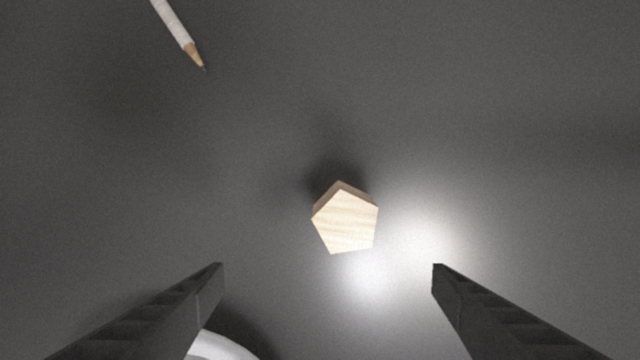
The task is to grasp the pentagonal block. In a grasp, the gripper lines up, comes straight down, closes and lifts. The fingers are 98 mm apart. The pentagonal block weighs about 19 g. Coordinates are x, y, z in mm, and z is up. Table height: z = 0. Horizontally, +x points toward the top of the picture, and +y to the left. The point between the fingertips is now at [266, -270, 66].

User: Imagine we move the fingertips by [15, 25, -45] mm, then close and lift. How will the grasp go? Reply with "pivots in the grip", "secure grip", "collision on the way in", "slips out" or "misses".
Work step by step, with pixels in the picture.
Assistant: Open fingertips: [208, 218] and [366, 218]
Their height above the table: 21 mm
Way in: a finger hits the pentagonal block at [370, 236].
Answer: collision on the way in

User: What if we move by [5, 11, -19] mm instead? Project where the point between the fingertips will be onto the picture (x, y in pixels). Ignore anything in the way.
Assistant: [305, 251]

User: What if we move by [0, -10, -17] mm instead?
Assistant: [346, 261]

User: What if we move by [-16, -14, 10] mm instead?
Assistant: [358, 322]

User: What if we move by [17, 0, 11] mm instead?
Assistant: [327, 252]
